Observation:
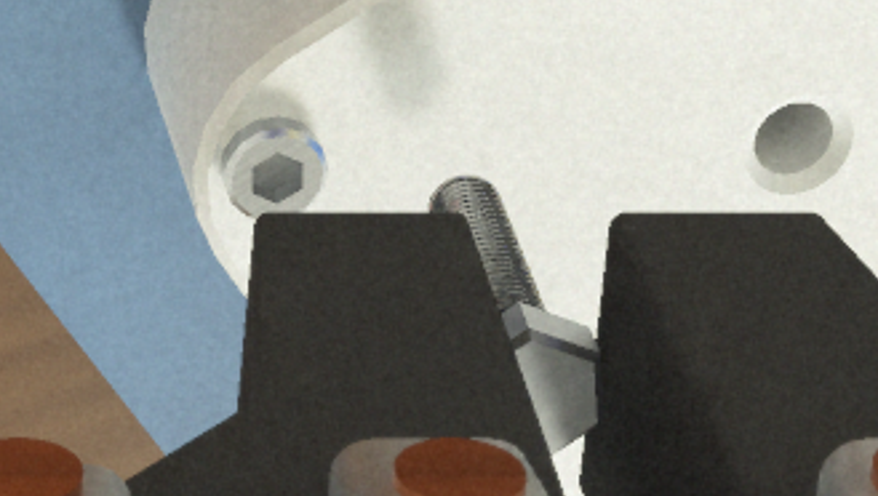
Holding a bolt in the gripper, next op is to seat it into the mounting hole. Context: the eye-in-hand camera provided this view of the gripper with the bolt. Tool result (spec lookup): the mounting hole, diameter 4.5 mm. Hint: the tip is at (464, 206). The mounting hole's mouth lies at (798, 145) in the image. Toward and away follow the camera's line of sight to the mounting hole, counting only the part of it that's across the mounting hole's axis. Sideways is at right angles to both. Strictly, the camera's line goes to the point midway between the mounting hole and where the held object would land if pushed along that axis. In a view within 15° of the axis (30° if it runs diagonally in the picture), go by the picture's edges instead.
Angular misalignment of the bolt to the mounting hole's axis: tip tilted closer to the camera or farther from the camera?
farther
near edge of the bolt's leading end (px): (444, 178)
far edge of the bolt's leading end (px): (483, 234)
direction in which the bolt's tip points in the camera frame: [0.00, -0.47, 0.88]
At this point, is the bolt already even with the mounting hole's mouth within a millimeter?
no
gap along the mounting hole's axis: 4.1 mm
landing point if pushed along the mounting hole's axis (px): (445, 171)
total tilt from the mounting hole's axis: 7°
